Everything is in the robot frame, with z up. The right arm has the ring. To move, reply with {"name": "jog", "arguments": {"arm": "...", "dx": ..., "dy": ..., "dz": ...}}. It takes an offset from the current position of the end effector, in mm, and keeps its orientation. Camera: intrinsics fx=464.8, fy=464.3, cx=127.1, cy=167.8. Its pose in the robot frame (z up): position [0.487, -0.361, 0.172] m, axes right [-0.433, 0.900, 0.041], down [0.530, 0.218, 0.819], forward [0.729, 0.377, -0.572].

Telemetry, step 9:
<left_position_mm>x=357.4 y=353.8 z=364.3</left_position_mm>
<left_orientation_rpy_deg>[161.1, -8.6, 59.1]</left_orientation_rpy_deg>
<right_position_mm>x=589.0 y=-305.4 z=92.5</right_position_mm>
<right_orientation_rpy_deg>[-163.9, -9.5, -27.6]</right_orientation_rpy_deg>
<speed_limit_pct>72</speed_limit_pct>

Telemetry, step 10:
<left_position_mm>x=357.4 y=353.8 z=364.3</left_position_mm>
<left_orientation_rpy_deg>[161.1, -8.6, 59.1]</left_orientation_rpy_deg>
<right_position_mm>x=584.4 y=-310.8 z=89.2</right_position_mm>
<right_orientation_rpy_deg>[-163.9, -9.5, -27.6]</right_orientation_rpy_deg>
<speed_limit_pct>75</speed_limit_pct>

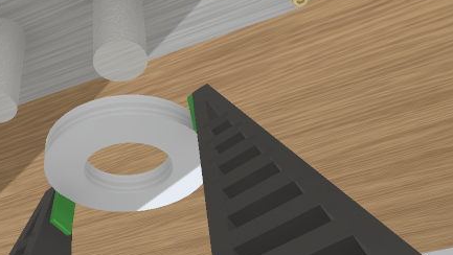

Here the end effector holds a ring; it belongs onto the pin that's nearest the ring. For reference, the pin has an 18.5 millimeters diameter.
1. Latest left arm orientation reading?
[161.1, -8.6, 59.1]
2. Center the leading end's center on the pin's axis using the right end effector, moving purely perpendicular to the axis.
{"name": "jog", "arguments": {"arm": "right", "dx": 0.9, "dy": -0.5, "dz": 0.0}}
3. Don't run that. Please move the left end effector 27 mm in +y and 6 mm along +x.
{"name": "jog", "arguments": {"arm": "left", "dx": 6.0, "dy": 27.0, "dz": 0.0}}
